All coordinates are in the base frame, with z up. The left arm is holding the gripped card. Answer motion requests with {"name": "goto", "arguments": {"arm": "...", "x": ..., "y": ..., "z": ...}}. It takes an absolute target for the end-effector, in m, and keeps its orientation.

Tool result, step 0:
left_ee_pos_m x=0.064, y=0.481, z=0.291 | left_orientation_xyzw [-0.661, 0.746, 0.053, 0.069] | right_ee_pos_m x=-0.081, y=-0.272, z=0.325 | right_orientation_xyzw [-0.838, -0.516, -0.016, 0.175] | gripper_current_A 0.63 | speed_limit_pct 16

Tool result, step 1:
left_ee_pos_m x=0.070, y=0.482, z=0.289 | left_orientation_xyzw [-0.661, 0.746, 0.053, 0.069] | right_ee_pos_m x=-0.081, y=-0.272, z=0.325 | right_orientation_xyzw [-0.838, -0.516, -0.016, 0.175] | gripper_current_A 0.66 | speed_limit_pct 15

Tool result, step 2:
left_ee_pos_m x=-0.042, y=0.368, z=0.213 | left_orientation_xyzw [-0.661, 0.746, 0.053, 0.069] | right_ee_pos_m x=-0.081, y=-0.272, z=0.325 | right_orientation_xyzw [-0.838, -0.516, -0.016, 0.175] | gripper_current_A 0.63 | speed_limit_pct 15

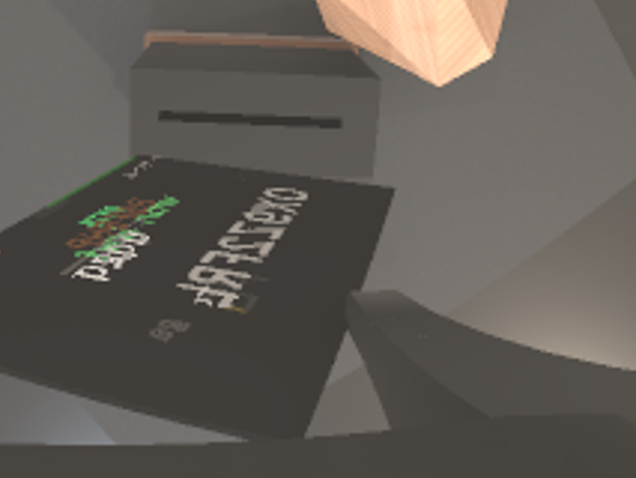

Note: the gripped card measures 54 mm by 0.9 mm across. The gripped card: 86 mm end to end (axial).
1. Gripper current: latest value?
0.63 A
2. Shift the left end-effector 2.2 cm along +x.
{"name": "goto", "arguments": {"arm": "left", "x": -0.020, "y": 0.368, "z": 0.213}}
